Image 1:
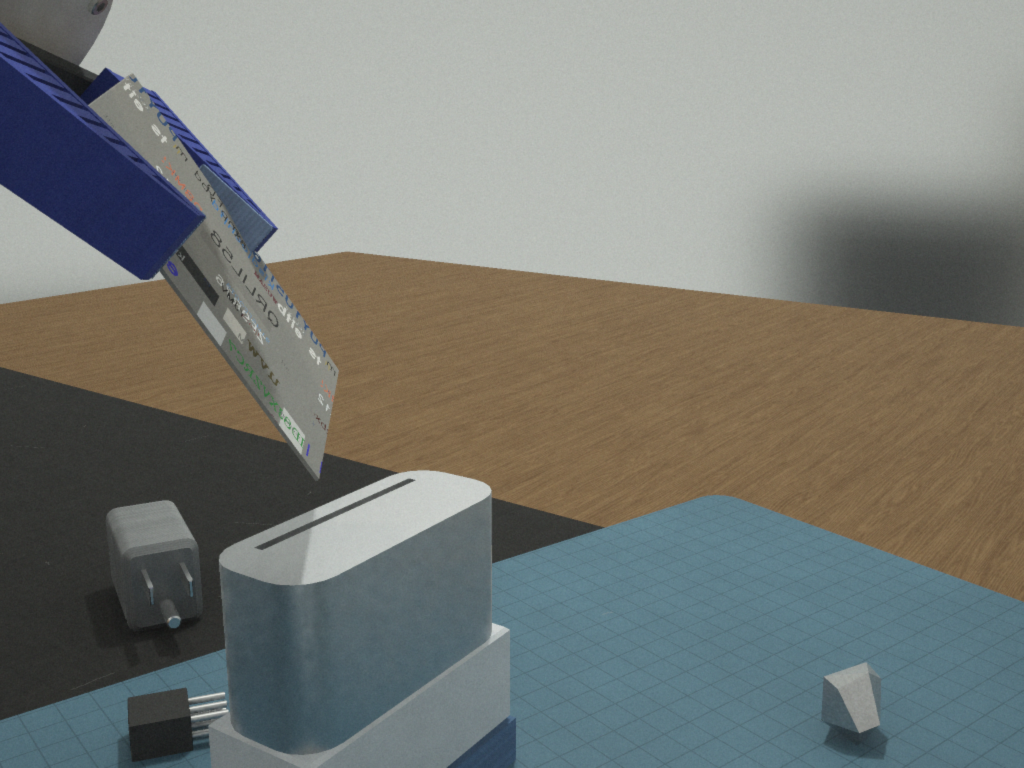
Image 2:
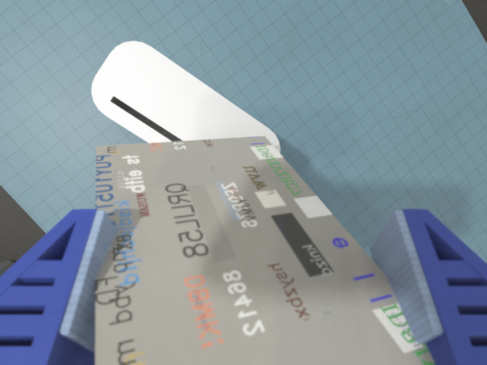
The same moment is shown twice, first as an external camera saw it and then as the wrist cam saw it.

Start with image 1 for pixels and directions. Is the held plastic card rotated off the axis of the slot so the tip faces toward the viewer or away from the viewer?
away
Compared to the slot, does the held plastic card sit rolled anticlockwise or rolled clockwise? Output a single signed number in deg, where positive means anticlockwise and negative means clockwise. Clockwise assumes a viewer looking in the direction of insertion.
+34
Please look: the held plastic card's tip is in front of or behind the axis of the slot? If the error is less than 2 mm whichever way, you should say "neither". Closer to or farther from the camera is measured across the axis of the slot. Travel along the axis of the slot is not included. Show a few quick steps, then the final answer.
Tip at (328, 420), slot at (341, 511)
Gap along the axis ≈ 24.6 mm
Pushed straight in, it lands at (333, 518)
Its miss has a component of 6.8 px toward the viewer
Scale that way ≈ 1.5 px/mm
Offset = 6.8 / 1.5 = 4.5 mm
=> in front
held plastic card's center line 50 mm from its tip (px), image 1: (203, 245)
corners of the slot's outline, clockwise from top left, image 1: (253, 547), (408, 478), (416, 480), (261, 550)
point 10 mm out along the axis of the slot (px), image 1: (340, 472)
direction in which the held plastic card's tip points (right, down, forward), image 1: [0.47, 0.78, 0.42]
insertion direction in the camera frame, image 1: [0.00, 0.97, 0.25]
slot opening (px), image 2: (175, 139)
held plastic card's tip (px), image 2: (187, 141)
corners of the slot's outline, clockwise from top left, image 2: (113, 95), (236, 175), (233, 180), (109, 101)
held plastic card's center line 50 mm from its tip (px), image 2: (237, 251)
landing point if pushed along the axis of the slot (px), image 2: (188, 143)
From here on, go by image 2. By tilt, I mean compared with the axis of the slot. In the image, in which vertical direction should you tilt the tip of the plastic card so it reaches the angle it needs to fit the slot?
Down
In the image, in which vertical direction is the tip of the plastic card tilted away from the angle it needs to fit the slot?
Up
